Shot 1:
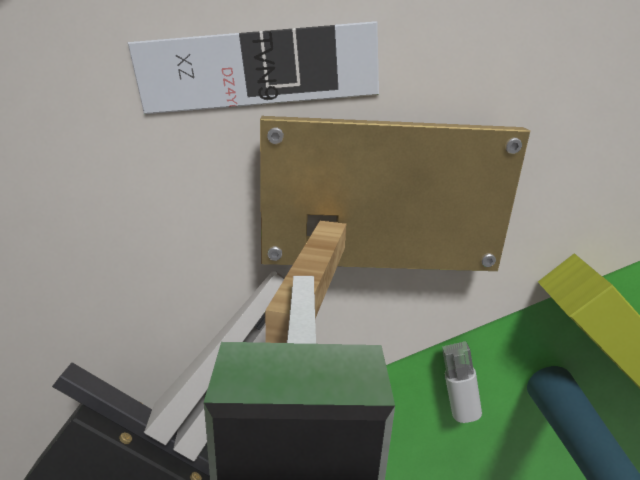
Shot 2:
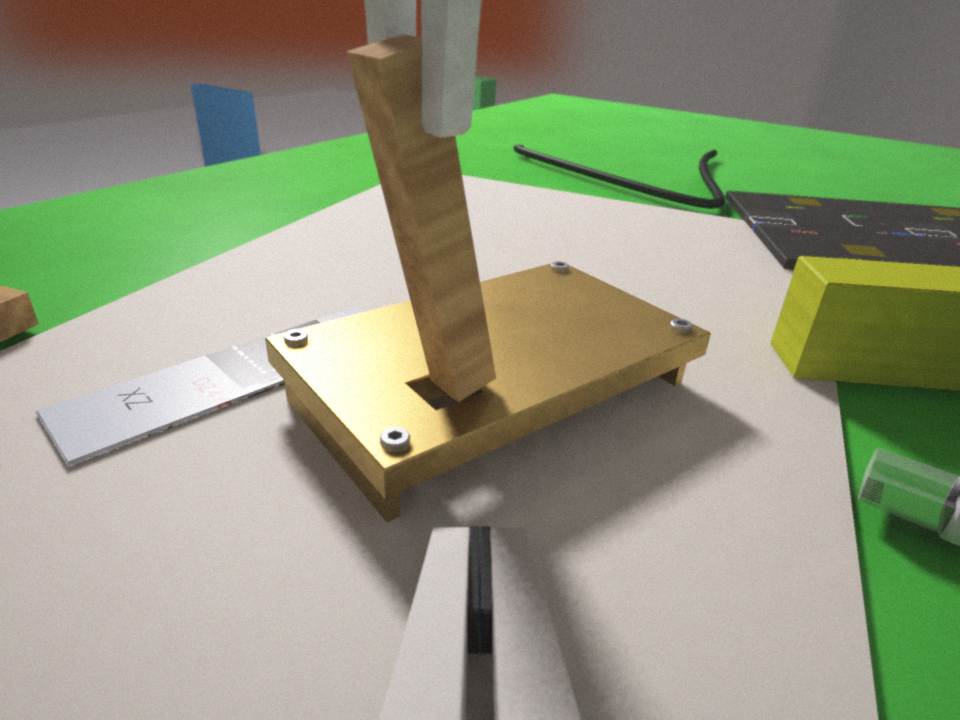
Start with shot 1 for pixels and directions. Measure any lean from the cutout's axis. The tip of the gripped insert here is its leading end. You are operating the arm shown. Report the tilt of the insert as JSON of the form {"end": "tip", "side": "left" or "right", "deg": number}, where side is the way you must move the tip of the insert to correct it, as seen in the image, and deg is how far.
{"end": "tip", "side": "left", "deg": 13}
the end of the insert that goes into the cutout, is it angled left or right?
right
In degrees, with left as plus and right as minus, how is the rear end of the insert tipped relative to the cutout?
+13°
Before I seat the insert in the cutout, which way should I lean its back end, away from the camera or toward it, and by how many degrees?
Away from the camera, by 2 degrees.
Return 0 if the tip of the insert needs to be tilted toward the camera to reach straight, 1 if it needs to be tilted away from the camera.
0
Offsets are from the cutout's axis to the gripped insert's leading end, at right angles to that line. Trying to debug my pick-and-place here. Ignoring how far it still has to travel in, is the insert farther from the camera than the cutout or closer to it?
Farther
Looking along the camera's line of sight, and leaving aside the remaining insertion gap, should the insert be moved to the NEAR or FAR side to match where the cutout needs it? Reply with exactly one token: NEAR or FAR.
NEAR
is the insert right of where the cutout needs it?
yes
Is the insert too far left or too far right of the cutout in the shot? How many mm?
Right, 4 mm
